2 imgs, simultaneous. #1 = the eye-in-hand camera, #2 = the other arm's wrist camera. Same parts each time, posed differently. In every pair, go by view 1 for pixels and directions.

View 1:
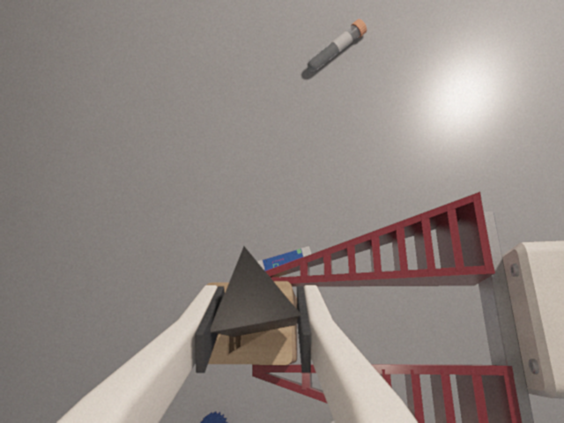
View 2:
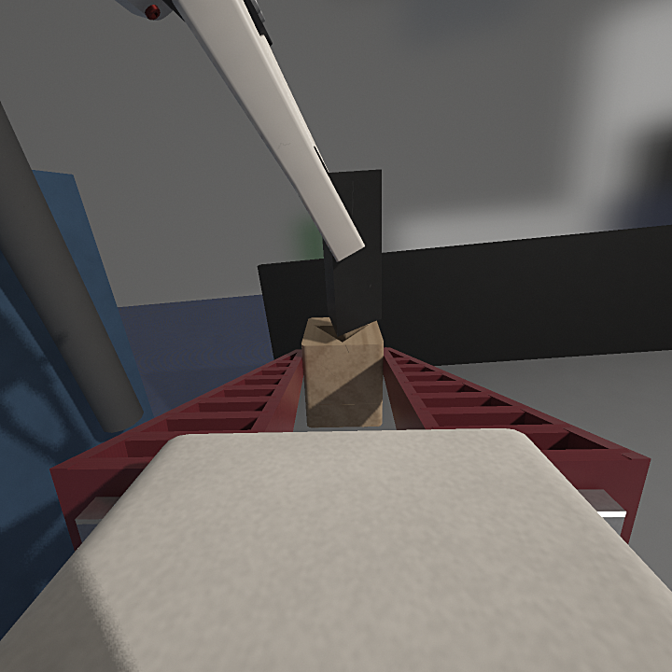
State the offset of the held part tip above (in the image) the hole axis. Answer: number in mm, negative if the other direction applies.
3

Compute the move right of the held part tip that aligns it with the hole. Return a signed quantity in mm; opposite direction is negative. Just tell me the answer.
-7

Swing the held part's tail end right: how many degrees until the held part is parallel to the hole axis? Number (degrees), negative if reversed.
-5.3

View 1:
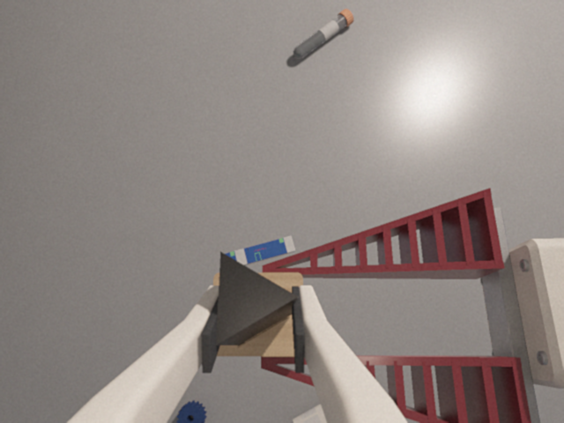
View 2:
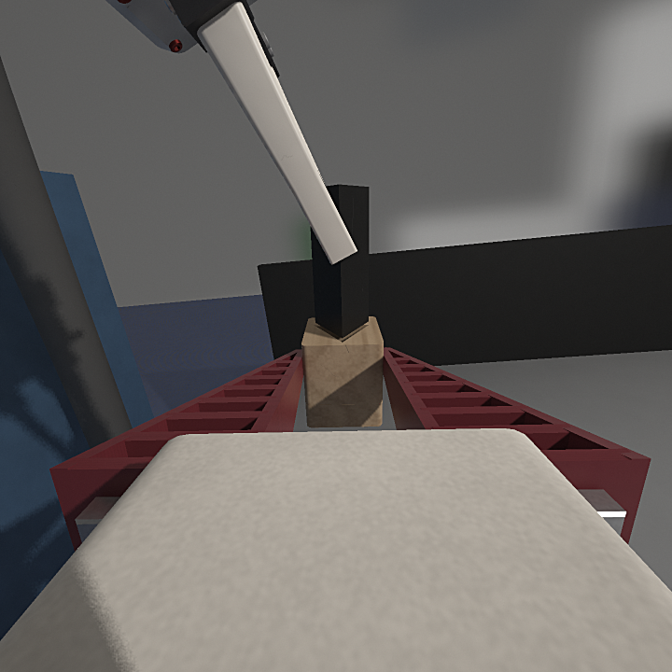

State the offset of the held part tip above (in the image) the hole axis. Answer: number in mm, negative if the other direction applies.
0

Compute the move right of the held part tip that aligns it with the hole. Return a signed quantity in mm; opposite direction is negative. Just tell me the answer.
0

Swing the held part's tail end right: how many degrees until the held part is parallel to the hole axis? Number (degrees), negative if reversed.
0.0

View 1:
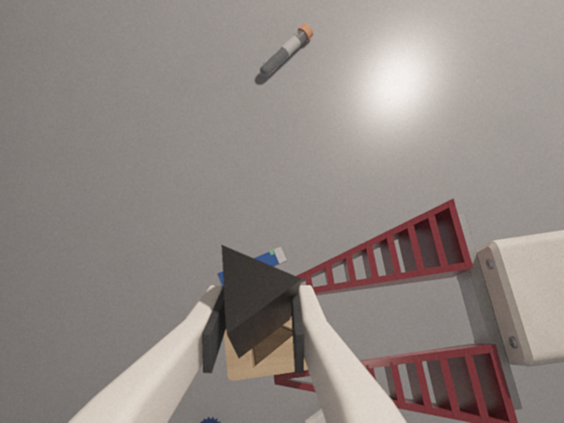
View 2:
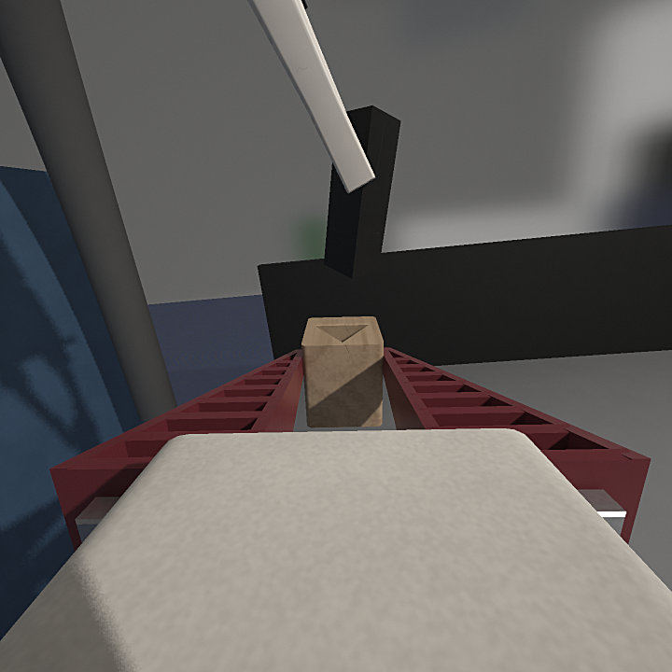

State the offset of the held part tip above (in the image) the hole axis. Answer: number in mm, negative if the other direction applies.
4

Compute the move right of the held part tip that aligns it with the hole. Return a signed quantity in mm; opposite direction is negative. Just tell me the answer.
4

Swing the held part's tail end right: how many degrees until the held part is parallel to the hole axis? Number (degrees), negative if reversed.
-2.4

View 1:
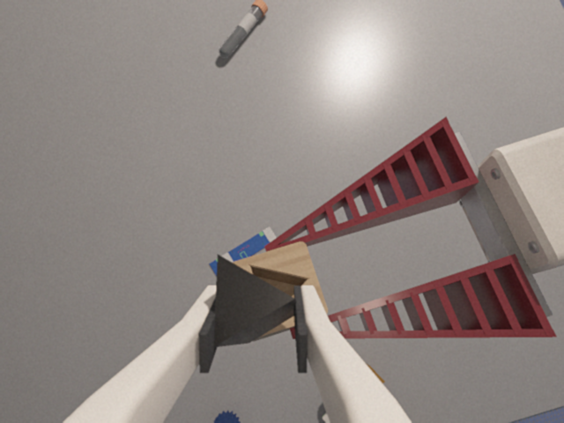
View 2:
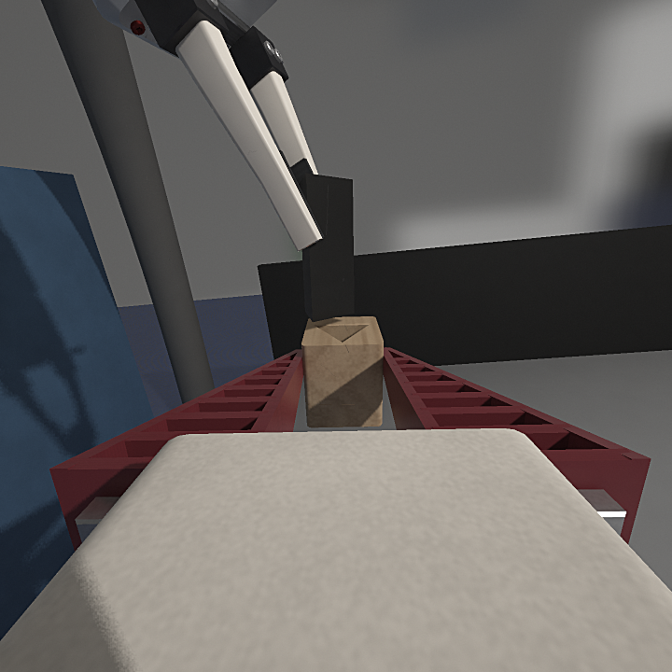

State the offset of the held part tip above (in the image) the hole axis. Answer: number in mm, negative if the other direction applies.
-10

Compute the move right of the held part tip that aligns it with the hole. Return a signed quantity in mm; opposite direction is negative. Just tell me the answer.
3

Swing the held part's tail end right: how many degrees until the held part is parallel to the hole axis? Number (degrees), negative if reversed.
5.0

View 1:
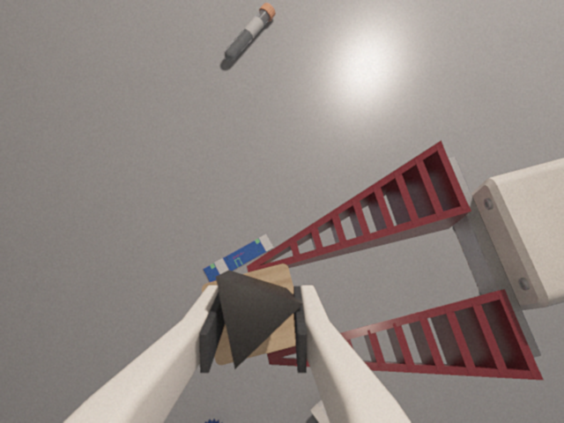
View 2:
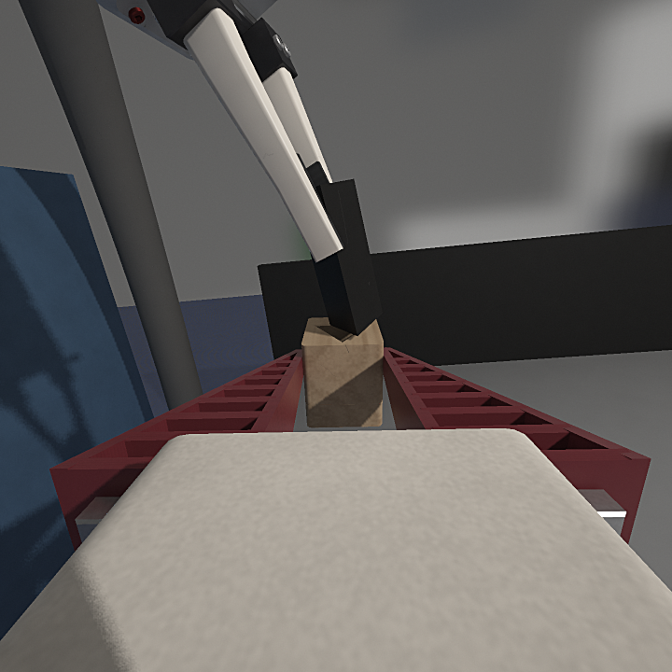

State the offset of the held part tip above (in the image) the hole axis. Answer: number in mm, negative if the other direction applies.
7

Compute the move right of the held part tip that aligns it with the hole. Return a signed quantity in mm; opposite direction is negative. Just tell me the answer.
0

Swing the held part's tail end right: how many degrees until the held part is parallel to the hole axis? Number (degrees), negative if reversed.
-4.0
